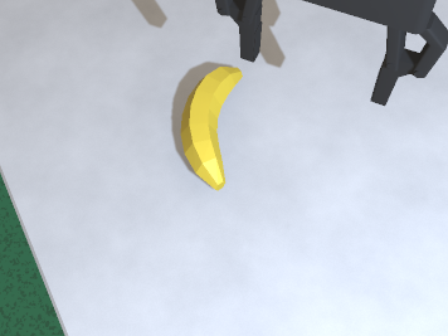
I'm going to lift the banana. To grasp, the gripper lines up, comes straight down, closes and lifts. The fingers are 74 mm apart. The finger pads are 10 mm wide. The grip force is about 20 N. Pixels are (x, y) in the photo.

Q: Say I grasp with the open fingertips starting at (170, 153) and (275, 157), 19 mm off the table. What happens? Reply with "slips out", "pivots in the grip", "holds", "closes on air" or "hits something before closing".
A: slips out
